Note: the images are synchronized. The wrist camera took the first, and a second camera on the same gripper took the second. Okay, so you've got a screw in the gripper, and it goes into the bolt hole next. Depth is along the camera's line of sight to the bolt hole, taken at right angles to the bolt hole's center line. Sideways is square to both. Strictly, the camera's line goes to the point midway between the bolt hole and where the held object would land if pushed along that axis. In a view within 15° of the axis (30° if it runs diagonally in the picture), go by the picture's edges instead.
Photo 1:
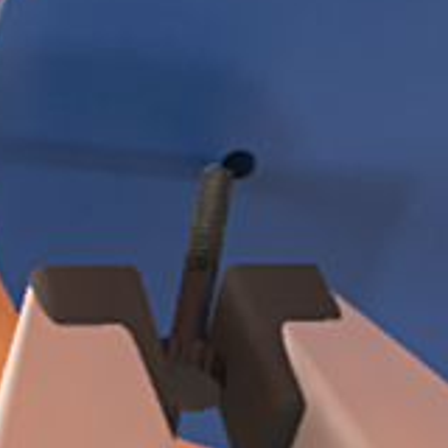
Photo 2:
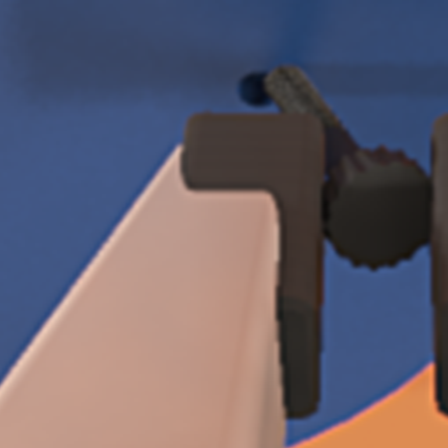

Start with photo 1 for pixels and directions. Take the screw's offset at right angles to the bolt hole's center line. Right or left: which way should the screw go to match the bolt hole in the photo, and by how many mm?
Right, 2.1 mm

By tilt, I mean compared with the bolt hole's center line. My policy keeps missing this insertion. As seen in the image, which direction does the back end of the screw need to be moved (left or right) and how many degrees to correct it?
Right, 19 degrees

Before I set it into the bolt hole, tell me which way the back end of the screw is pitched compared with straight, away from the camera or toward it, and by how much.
Away from the camera by 6°
